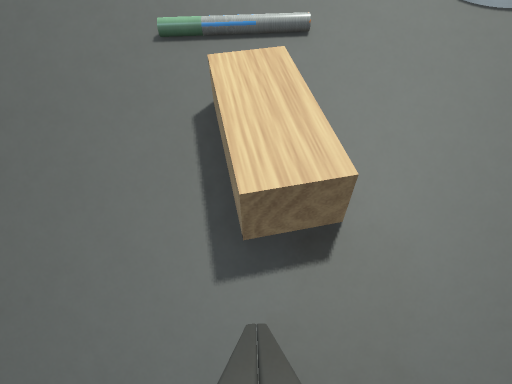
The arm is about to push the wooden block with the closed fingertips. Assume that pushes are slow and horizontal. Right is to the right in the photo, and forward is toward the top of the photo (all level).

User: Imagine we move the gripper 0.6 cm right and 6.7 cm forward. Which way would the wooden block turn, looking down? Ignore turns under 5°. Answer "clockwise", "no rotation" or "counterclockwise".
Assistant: no rotation
